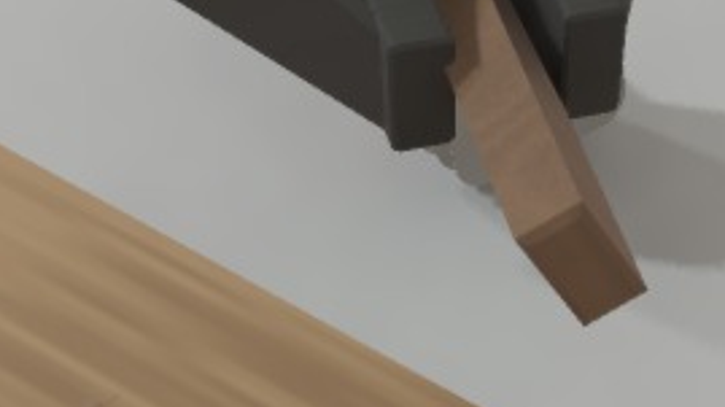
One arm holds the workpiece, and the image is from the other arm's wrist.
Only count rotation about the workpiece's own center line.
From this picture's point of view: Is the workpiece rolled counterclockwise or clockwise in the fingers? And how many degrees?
counterclockwise, 27°
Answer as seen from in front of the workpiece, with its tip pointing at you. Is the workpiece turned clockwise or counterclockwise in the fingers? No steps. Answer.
counterclockwise
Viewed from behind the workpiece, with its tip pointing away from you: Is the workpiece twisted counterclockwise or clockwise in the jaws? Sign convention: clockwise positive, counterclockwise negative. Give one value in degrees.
27
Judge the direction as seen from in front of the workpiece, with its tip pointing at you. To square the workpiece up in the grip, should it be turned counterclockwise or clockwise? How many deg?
clockwise, 27°
